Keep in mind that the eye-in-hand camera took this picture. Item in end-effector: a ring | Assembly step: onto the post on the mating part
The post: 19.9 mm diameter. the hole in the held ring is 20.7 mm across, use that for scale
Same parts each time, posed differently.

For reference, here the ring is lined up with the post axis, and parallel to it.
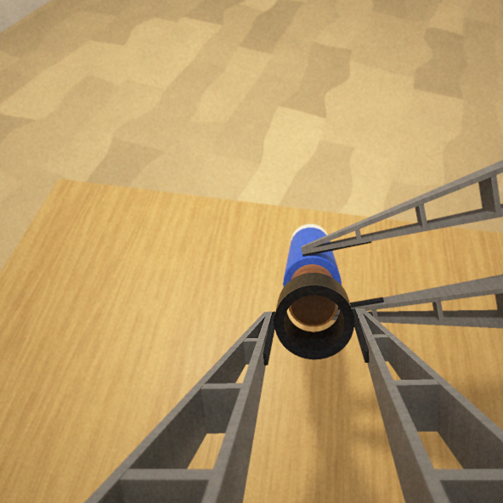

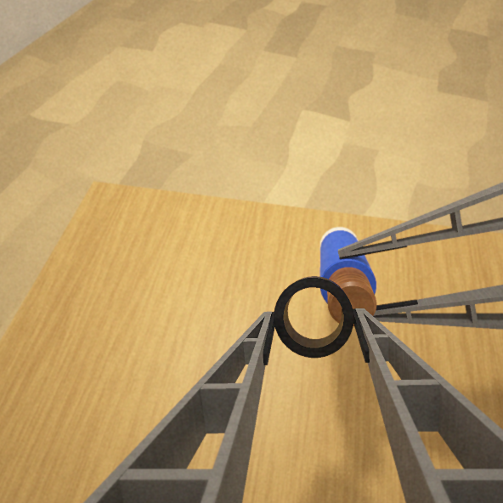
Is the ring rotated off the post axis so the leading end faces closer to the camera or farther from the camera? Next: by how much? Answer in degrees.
farther, 15 degrees
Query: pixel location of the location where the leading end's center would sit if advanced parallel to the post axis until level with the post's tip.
(315, 301)

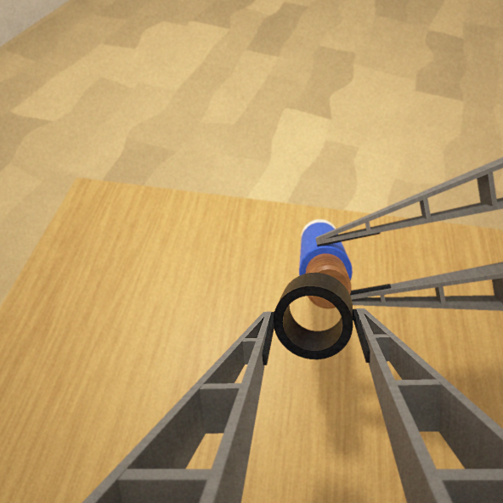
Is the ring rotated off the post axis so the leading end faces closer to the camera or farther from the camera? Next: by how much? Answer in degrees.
closer, 1 degree
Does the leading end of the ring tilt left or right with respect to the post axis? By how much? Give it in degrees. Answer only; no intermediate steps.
right, 7 degrees
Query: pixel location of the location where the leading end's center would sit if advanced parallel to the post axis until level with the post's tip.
(314, 289)

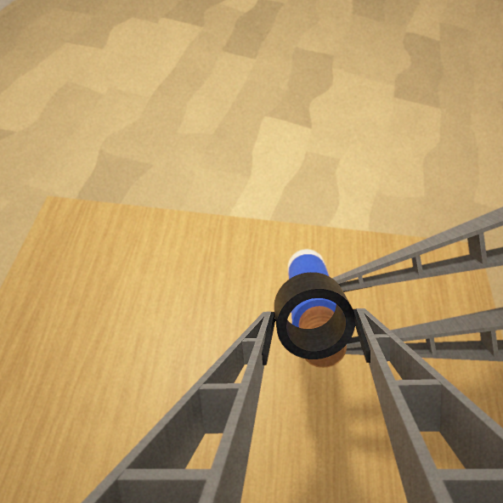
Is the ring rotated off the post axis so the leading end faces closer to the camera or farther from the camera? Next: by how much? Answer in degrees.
closer, 4 degrees
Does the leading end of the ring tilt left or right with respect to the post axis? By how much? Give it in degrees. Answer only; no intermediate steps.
left, 4 degrees
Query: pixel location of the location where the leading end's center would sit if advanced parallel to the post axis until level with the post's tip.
(307, 292)

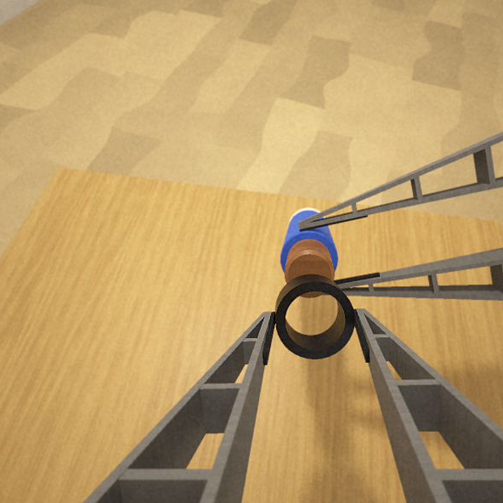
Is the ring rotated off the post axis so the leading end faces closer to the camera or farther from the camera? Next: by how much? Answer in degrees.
farther, 7 degrees
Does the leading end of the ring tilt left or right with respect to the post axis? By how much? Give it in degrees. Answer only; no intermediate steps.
left, 5 degrees
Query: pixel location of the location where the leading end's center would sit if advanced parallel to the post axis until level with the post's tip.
(310, 303)

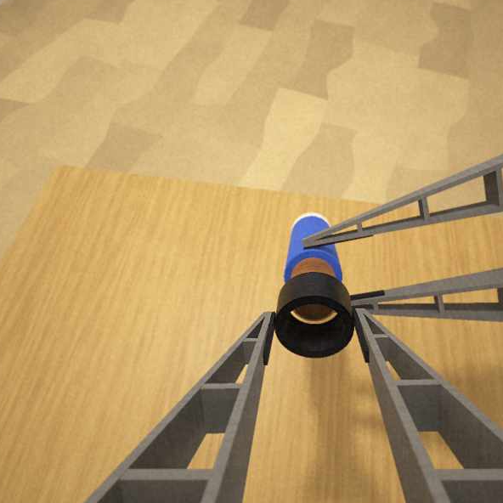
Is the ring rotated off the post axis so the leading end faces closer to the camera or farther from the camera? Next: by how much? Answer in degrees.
closer, 12 degrees
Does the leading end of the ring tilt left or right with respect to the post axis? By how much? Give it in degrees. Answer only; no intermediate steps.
right, 1 degree
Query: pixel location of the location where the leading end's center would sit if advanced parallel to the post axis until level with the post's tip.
(313, 299)
